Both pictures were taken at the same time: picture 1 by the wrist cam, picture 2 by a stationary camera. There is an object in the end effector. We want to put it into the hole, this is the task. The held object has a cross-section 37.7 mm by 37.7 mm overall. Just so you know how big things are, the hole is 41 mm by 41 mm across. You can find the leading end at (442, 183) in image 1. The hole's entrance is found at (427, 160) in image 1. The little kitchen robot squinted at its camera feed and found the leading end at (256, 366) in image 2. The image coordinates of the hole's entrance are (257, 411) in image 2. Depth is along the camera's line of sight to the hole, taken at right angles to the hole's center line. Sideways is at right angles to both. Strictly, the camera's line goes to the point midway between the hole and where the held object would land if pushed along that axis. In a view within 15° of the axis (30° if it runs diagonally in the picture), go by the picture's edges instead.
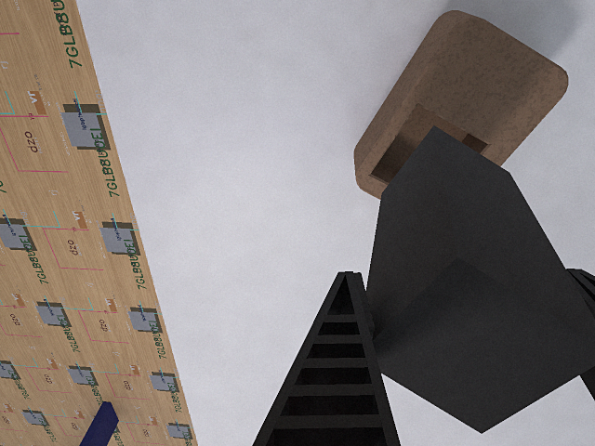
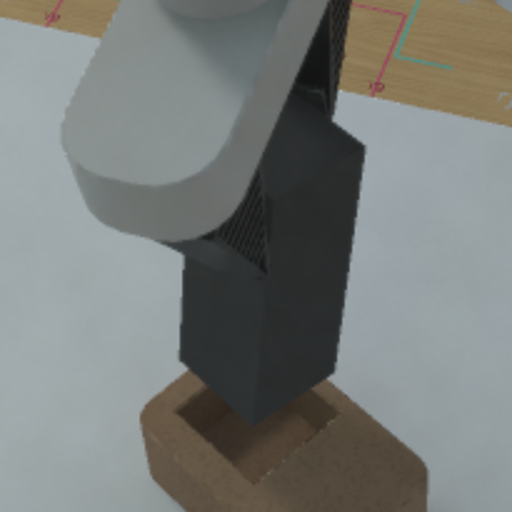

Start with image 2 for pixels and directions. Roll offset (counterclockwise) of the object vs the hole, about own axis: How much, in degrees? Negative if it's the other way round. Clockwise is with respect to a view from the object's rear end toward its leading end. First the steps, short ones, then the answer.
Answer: Across its leading end, its midline runs from (220, 334) to (294, 399)
Matched to the hole, that would run from (219, 334) to (295, 398)
So it's rolled about 1° clockwise
=> -1
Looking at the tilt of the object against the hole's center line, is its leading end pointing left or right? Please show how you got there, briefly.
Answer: Leading end at (256, 366)
50 mm back along its center line: (266, 262)
If it were straight, that would be at (248, 277)
The difference has a component of 19.5 px right
At about 3.13 px/mm, that's 19.5 / 3.13 = 6.2 mm
Its rear end leans asin(6.2 / 50) = 7° that way, so its leading end points left
=> left
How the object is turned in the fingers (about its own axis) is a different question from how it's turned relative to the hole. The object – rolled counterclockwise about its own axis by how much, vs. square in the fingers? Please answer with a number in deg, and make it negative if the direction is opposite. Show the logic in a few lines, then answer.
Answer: Across its leading end, its midline runs from (220, 334) to (294, 399)
Square in the fingers, that would run from (205, 350) to (309, 383)
So it's rolled about 28° clockwise
=> -28
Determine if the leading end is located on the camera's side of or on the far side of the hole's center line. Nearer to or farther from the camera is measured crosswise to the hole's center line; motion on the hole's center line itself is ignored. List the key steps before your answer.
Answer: Image 2: leading end at (256, 366), hole at (257, 411)
Image 1: leading end at (442, 183), hole at (427, 160)
Let g be the gap along the axis, d the offset away from image 2's camera, and s the offset to the right in image 2
s ≈ 1.2 mm
In image 2 it looks 15.1 mm out along the axis: 0.55 g + 0.84 d = 15.1
In image 1 it looks 1.4 mm across the axis (right is positive): -0.99 d + 0.11 s = 1.4
Solving: g = 29.4 mm, d = -1.3 mm
=> camera's side
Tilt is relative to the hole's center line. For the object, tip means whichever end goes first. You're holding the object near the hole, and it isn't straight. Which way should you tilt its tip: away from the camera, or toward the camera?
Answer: away
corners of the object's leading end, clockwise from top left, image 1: (433, 125), (509, 172), (449, 235), (381, 193)
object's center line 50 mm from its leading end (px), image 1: (451, 239)
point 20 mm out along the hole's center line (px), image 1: (435, 177)
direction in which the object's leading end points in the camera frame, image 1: [0.26, -0.47, 0.84]
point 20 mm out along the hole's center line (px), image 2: (254, 379)
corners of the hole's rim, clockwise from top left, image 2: (175, 410), (260, 343), (339, 411), (254, 482)
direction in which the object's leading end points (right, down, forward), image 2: [-0.04, 0.72, 0.70]
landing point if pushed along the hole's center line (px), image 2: (261, 414)
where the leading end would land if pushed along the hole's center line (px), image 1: (429, 157)
